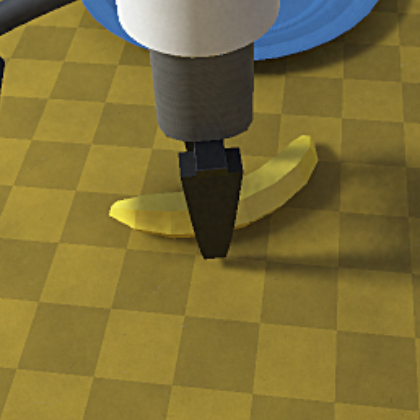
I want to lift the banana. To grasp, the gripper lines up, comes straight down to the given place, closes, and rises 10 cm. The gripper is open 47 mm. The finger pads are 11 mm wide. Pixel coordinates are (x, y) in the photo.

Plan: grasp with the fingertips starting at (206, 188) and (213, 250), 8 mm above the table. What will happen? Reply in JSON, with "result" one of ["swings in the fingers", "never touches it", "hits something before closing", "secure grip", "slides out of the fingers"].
{"result": "secure grip"}
